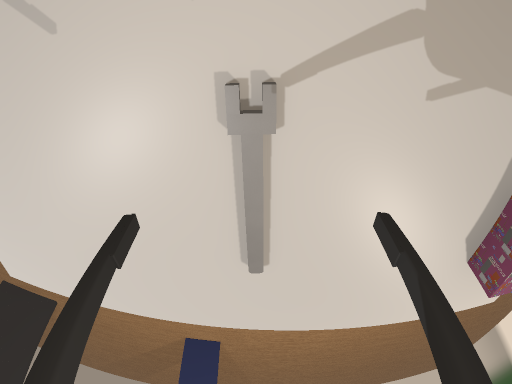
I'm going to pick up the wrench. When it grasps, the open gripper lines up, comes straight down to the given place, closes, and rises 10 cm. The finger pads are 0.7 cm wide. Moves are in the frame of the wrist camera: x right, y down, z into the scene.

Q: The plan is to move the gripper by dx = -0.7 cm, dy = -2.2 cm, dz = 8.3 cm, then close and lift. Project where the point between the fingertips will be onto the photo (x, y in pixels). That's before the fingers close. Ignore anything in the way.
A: (246, 176)

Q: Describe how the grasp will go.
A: The fingers miss it, and close on air.

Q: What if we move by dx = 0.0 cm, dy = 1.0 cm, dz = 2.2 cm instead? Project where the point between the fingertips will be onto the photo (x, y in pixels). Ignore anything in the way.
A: (256, 238)

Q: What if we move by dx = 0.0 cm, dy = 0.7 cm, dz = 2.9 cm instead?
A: (256, 228)

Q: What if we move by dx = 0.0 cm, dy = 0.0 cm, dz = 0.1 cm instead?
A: (256, 222)

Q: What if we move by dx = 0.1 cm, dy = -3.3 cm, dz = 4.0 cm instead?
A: (258, 149)

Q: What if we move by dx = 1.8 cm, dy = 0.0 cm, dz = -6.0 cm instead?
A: (374, 264)

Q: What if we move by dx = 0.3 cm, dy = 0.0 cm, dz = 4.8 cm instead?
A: (261, 211)

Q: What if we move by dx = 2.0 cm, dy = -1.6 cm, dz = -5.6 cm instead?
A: (378, 159)

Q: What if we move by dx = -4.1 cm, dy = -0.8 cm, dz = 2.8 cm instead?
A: (172, 197)
